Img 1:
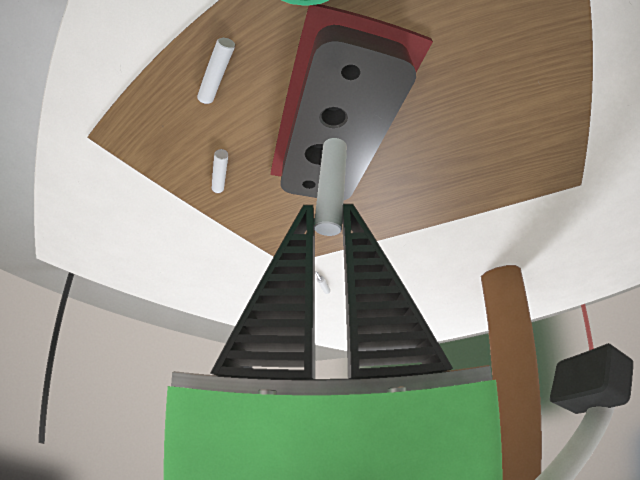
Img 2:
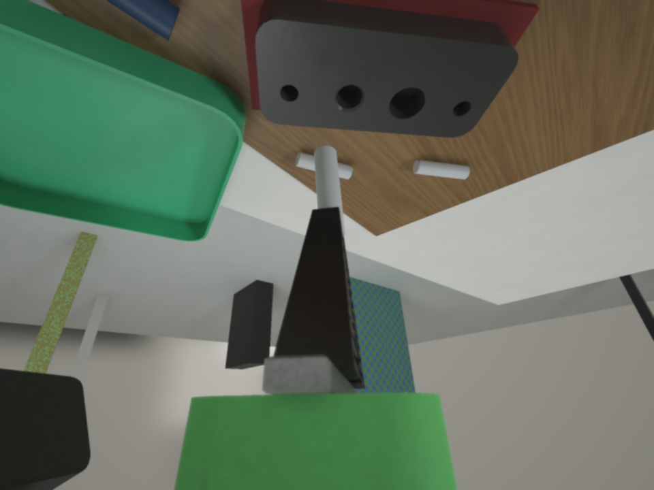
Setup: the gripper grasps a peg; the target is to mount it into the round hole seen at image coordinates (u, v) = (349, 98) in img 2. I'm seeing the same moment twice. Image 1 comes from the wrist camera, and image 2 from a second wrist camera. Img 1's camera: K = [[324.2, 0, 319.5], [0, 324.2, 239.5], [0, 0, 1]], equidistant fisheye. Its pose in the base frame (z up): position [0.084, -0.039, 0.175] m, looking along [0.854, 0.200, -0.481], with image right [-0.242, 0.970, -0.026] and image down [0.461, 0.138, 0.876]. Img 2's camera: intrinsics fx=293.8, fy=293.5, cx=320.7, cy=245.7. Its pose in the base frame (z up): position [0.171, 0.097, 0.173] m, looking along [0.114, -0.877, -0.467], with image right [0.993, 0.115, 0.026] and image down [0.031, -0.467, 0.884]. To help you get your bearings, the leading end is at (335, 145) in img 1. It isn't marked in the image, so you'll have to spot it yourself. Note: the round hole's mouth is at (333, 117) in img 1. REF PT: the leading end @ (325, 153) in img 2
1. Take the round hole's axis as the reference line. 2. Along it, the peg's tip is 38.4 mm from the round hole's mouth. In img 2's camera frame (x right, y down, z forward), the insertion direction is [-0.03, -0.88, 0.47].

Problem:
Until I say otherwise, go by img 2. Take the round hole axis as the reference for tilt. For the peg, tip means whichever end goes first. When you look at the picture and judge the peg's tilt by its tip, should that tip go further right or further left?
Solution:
The tip should go further right.

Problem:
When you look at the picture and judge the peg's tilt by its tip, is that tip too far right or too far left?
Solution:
The tip is too far left.

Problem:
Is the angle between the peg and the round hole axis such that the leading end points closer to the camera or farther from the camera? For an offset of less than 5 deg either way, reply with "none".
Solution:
none
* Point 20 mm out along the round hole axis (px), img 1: (333, 141)
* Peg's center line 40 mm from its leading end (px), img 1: (328, 218)
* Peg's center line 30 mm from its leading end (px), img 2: (329, 205)
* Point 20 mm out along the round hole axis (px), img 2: (352, 124)
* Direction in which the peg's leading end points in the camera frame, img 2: [-0.06, -0.91, 0.41]
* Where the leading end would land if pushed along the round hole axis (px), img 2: (322, 102)
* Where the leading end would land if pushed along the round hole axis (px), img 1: (334, 97)

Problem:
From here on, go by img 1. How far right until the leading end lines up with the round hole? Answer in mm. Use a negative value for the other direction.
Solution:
-0.8
